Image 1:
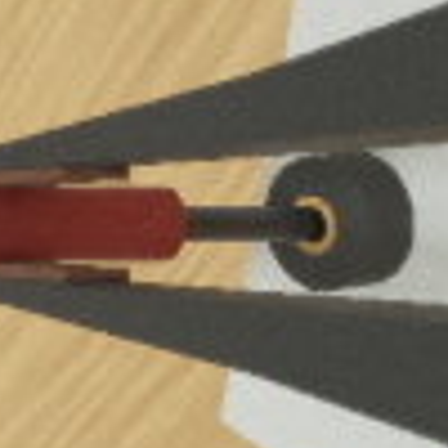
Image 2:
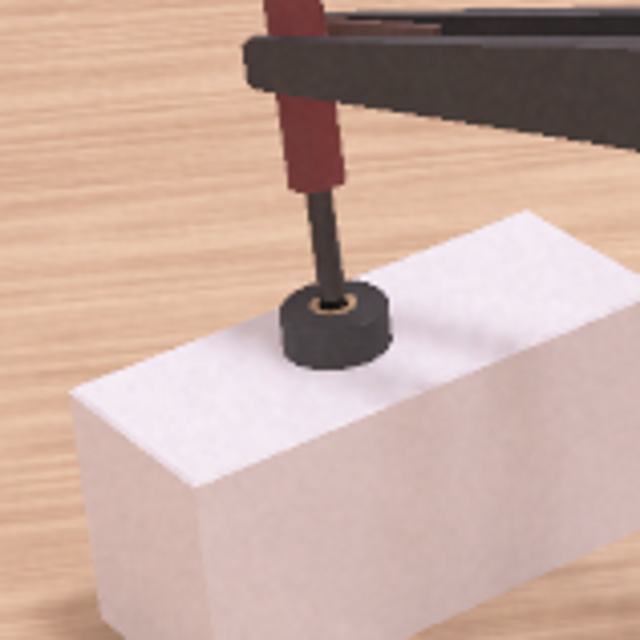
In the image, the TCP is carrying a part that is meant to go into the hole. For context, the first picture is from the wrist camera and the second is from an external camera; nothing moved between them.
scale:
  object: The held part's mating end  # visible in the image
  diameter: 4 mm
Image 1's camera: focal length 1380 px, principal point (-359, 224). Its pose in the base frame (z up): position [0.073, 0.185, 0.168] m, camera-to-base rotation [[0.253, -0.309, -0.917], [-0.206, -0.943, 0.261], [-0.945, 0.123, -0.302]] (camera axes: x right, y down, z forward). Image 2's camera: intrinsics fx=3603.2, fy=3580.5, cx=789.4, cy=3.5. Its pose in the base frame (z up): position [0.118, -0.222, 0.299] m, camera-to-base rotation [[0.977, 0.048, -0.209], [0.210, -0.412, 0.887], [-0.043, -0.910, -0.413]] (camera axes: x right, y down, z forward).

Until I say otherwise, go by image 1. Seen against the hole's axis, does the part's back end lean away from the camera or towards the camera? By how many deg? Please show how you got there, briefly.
Tip at (309, 224)
30 mm back along its center line: (67, 224)
If it were straight, that would be at (88, 258)
The difference has a component of 19.3 px away from the camera
At about 5.43 px/mm, that's 19.3 / 5.43 = 3.6 mm
Its back end leans asin(3.6 / 30) = 7° that way, so its tip points towards the camera
=> 7° away
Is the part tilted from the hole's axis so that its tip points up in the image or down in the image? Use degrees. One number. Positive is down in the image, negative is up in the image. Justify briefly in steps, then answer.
Tip at (309, 224)
30 mm back along its center line: (67, 224)
If it were straight, that would be at (88, 258)
The difference has a component of 37.3 px up in the image
At about 9.1 px/mm, that's 37.3 / 9.1 = 4.1 mm
Its back end leans asin(4.1 / 30) = 8° that way, so its tip points down in the image
=> +8
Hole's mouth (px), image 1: (312, 224)
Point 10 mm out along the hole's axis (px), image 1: (241, 235)
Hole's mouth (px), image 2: (333, 303)
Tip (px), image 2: (333, 300)
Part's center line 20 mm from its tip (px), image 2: (315, 170)
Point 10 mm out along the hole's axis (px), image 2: (326, 243)
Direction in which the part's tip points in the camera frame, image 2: [0.10, 0.96, 0.25]
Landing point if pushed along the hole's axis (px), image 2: (333, 303)
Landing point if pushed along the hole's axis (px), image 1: (311, 223)
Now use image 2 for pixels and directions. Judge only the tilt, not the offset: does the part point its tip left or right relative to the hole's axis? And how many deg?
1° right
